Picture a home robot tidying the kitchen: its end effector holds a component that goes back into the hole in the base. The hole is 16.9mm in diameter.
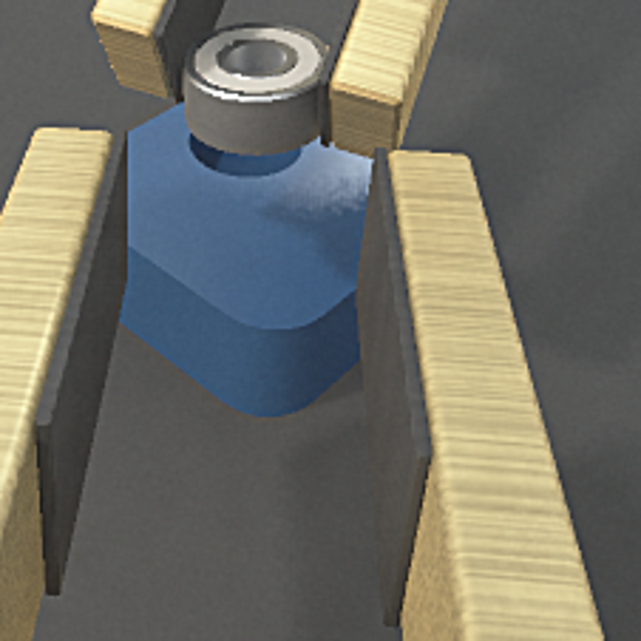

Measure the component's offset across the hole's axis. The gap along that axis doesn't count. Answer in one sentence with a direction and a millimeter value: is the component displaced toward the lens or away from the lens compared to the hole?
It is displaced 30.3 mm toward the lens.
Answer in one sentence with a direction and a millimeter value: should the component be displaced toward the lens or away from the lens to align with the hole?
It should be displaced 30.3 mm away from the lens.
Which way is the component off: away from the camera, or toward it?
toward
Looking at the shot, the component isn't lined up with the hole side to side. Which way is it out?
Right
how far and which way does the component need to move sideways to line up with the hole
1.4 mm left
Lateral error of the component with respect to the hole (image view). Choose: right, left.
Right
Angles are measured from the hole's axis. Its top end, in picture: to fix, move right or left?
right
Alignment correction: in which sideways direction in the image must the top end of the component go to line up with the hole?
Right
